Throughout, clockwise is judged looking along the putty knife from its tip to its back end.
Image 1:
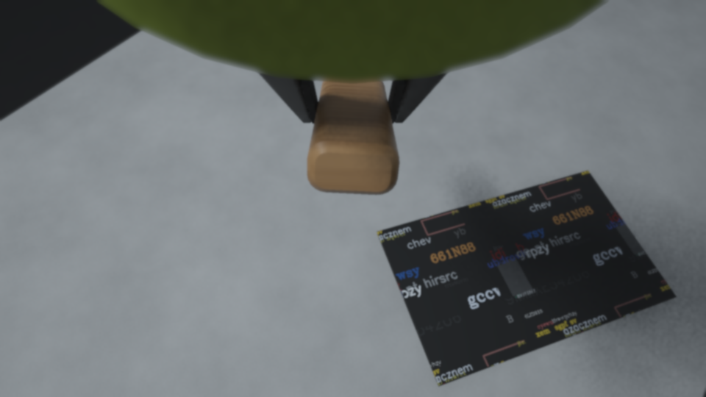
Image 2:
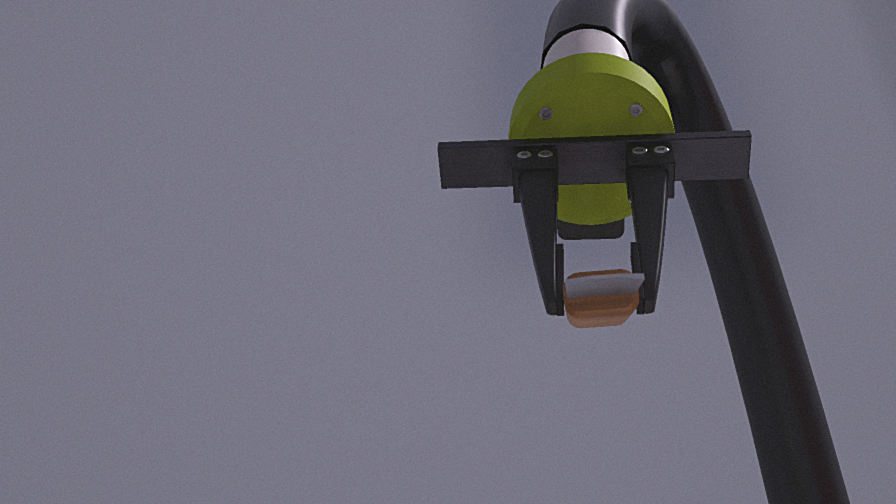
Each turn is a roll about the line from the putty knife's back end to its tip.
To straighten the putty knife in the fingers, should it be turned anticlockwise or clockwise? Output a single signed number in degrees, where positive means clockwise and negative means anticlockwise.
3.3
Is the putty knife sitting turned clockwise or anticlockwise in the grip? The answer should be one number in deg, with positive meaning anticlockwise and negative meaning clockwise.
3.3
